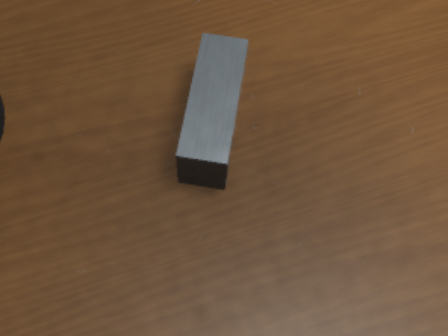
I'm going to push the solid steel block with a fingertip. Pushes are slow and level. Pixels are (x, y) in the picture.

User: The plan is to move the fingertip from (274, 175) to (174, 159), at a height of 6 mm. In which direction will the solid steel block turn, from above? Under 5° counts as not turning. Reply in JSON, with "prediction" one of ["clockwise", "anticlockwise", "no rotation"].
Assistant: {"prediction": "clockwise"}
